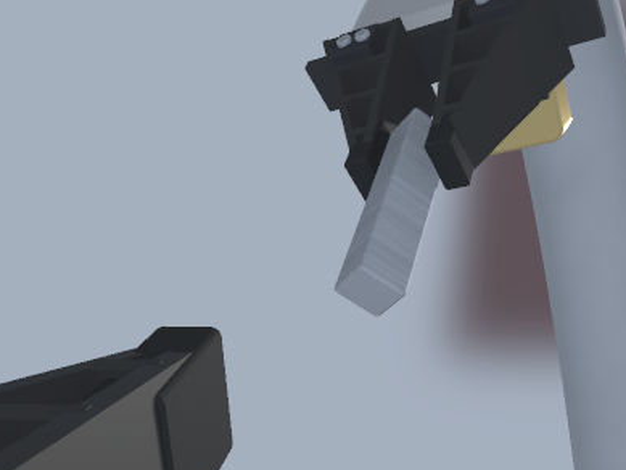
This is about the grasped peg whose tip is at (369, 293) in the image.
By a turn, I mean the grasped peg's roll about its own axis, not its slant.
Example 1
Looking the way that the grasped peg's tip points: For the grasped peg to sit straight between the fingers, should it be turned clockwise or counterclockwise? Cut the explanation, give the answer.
counterclockwise

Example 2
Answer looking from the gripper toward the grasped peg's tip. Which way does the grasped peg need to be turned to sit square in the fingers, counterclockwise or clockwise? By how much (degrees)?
29° counterclockwise

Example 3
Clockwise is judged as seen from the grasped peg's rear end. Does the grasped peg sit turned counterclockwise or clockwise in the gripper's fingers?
clockwise
